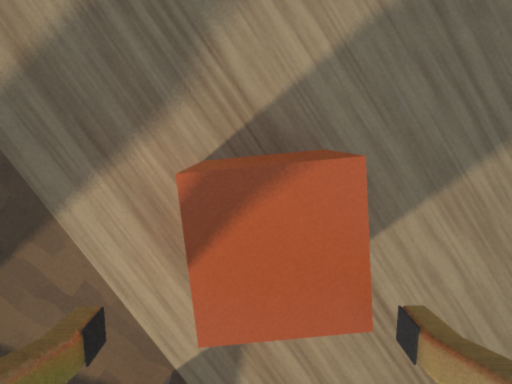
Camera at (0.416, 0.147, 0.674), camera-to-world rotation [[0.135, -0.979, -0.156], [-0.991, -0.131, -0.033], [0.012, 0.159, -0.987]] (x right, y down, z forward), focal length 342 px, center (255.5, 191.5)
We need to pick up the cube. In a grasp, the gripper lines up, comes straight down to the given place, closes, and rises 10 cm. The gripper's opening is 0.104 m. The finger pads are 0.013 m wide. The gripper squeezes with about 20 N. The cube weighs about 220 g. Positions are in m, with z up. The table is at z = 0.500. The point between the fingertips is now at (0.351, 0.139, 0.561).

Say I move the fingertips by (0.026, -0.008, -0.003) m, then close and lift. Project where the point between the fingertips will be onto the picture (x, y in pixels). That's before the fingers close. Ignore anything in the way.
(285, 253)

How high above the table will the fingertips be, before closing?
0.058 m

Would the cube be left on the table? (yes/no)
no

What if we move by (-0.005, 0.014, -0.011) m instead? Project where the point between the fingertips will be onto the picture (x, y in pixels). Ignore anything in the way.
(213, 314)
